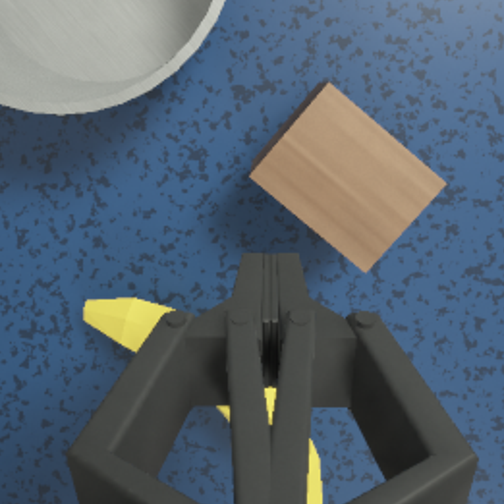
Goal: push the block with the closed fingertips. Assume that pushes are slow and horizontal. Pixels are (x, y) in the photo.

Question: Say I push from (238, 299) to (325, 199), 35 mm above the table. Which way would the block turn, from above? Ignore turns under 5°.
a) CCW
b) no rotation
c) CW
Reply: b
